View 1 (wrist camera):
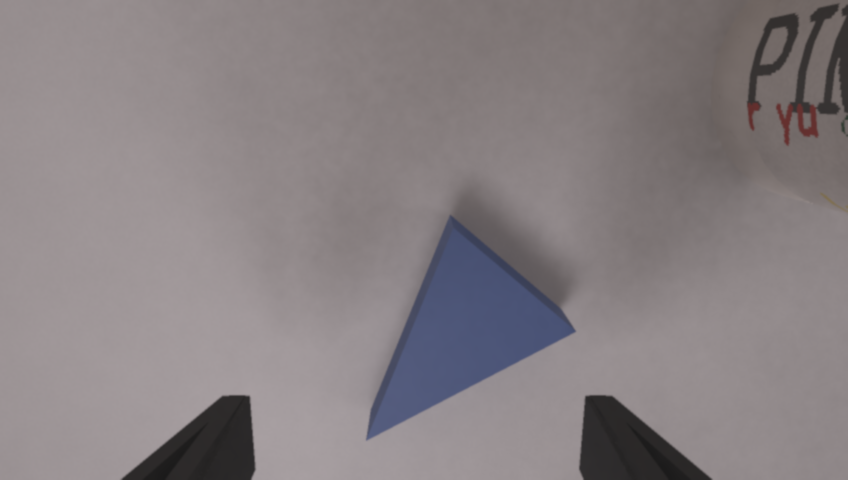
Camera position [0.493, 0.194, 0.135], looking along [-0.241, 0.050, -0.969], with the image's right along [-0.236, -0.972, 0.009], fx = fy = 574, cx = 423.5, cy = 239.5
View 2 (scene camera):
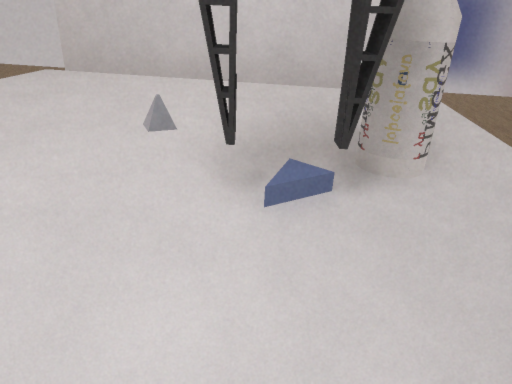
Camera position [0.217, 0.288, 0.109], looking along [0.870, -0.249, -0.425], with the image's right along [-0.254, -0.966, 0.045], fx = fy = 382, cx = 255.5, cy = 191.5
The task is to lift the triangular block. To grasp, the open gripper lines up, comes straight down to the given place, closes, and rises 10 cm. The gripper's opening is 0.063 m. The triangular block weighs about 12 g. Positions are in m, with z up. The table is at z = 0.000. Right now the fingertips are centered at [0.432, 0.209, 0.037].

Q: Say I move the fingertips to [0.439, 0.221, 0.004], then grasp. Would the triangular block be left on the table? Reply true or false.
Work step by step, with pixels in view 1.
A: Open fingertips: [235, 341] and [491, 341]
Their height above the table: 0.004 m
Way in: a finger hits the triangular block at [499, 370].
Answer: true
